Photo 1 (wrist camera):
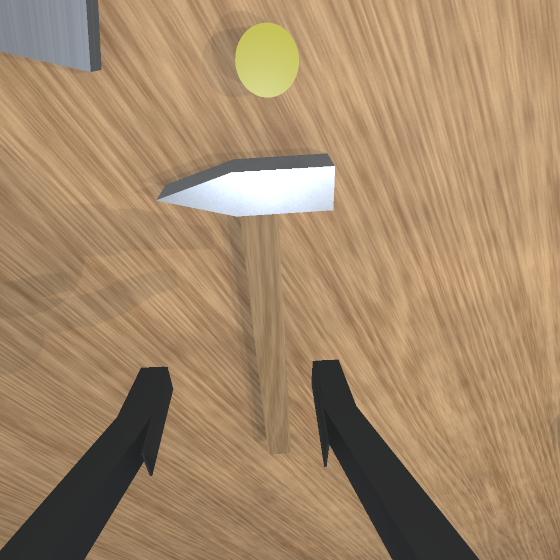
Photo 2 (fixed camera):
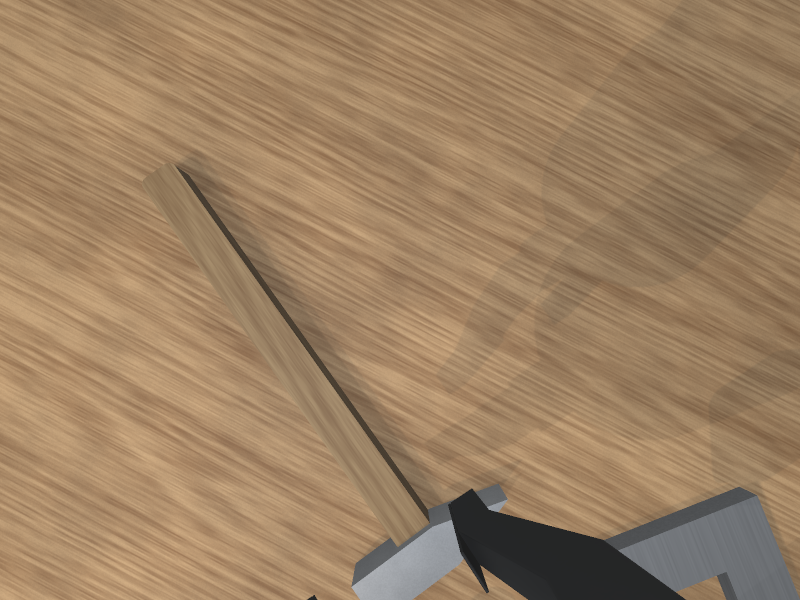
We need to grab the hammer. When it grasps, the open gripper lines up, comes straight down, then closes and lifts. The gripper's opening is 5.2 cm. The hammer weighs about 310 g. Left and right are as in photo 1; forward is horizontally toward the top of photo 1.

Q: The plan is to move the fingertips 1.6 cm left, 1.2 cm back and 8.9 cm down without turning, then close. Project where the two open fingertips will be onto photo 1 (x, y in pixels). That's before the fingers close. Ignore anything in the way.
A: (177, 274) and (265, 271)

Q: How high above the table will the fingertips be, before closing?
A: 1.1 cm

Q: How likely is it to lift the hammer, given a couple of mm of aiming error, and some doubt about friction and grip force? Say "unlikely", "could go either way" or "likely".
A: unlikely
